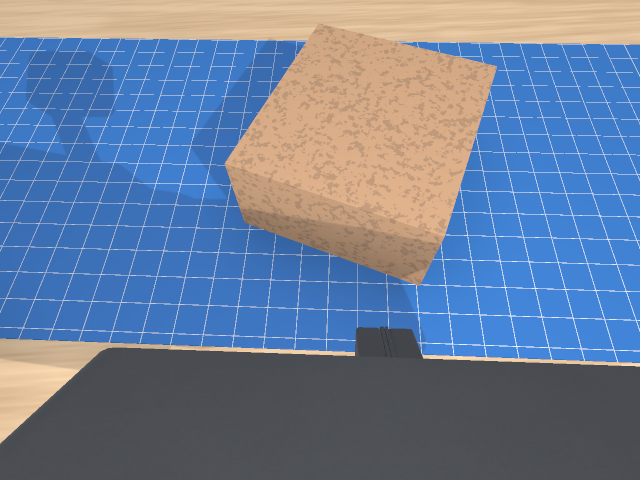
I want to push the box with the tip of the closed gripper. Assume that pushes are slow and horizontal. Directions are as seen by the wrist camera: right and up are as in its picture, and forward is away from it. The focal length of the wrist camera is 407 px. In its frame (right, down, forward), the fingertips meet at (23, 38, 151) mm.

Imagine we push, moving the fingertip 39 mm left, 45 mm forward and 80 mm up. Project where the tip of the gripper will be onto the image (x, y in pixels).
(288, 152)

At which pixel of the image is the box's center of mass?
(366, 147)

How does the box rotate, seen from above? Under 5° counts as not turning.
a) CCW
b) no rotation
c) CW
c
